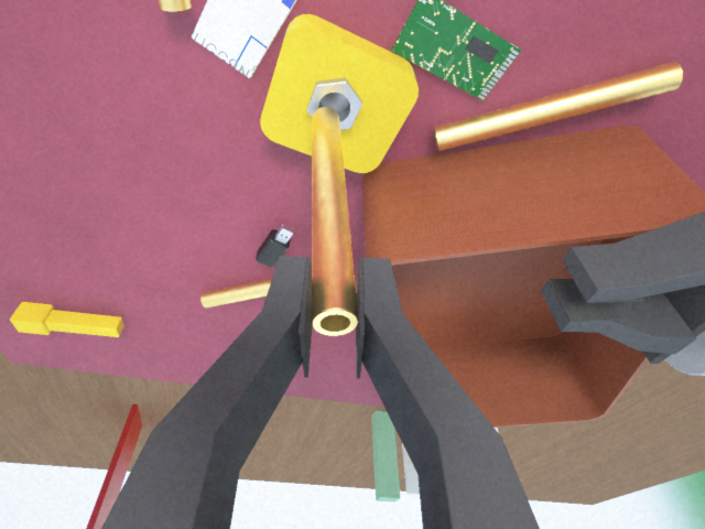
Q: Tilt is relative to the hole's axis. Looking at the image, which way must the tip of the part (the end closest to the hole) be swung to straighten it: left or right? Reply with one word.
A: right
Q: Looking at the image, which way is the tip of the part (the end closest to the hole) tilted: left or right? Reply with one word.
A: left
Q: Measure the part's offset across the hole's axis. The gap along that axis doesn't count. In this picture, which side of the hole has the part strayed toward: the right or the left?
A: It has strayed toward the left.
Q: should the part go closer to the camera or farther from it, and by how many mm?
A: closer to the camera, 4.3 mm
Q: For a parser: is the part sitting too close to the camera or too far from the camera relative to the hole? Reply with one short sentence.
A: It is too far from the camera.
